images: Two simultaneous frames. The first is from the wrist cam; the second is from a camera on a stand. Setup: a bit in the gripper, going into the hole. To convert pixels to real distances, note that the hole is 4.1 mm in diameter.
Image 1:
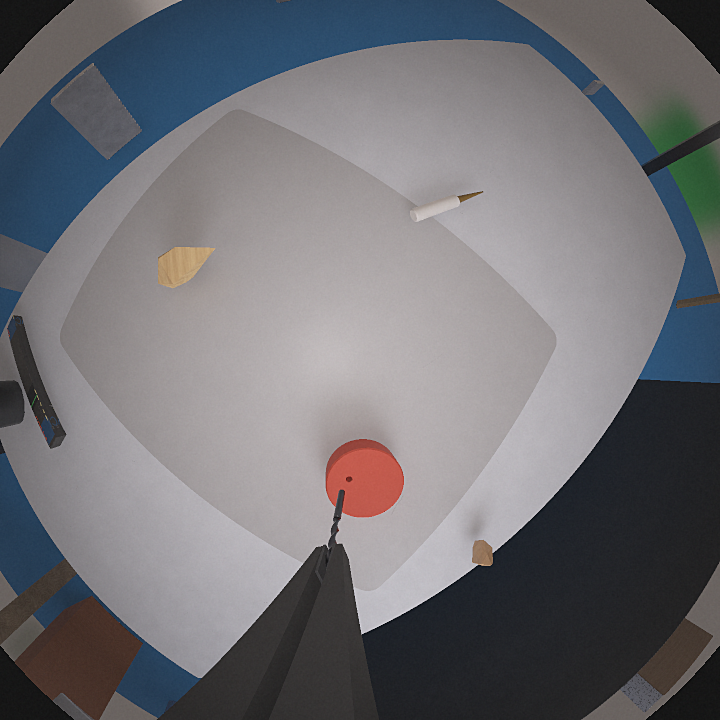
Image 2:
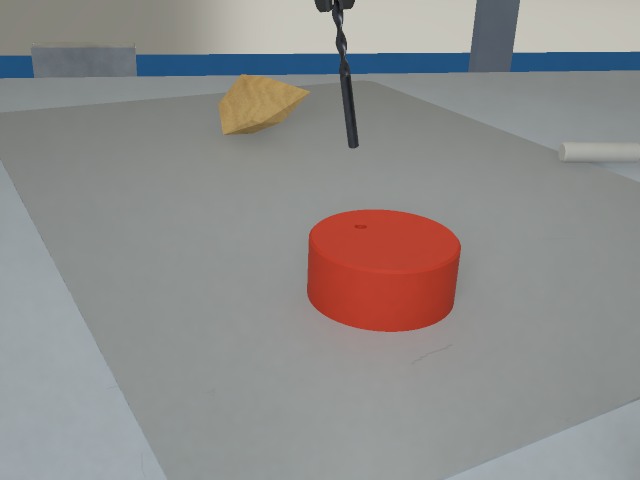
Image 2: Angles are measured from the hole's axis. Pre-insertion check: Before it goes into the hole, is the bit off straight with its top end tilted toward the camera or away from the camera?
Its top end is tilted 3.0° toward the camera.

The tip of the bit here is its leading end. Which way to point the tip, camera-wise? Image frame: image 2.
Toward the camera.

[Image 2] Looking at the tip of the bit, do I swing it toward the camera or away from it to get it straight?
Toward

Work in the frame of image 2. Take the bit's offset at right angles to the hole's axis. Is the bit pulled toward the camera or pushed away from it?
pushed

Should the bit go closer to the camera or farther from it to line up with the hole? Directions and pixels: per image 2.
Closer

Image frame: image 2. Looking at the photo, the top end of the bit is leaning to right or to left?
left

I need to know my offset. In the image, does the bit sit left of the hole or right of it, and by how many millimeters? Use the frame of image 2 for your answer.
Left of it, 4 mm

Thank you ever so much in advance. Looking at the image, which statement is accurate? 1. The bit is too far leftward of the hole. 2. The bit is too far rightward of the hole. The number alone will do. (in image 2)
1
